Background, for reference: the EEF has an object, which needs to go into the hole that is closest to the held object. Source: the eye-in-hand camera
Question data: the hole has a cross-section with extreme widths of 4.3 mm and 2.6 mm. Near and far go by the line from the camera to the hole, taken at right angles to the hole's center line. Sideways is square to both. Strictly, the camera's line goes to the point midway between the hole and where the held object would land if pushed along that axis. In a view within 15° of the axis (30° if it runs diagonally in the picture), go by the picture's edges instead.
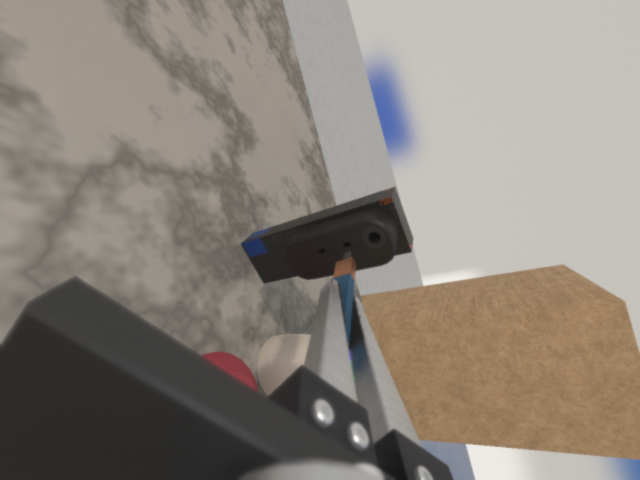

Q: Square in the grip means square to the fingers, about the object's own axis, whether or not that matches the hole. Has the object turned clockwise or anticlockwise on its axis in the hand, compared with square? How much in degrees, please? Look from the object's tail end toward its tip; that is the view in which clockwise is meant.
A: Hard to tell from this view: probably between 33.0° clockwise and 3.0° anticlockwise. I'd look again from closer, or from another side.
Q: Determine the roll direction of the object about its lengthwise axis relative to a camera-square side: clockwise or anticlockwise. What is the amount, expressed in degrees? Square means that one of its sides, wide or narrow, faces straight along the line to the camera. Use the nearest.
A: Hard to tell from this view: somewhere between 13.0° anticlockwise and 49.0° anticlockwise. A closer look or another angle would help.
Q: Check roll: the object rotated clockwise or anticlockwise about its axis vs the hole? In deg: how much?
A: Hard to tell from this view: probably between 16.0° clockwise and 21.0° anticlockwise. A closer look or another angle would help.
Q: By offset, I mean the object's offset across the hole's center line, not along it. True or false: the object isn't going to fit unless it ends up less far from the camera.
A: True
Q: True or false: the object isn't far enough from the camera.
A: False
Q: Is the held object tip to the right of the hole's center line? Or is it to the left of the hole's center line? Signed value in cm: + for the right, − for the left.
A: 0.2
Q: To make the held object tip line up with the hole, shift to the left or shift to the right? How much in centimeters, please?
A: left, 0.2 cm
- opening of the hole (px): (346, 244)
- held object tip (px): (347, 253)
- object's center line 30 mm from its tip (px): (342, 293)
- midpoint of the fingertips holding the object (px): (340, 293)
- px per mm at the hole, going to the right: 2.1
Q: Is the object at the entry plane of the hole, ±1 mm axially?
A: no
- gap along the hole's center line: 0.3 cm
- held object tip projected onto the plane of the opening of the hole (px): (349, 249)
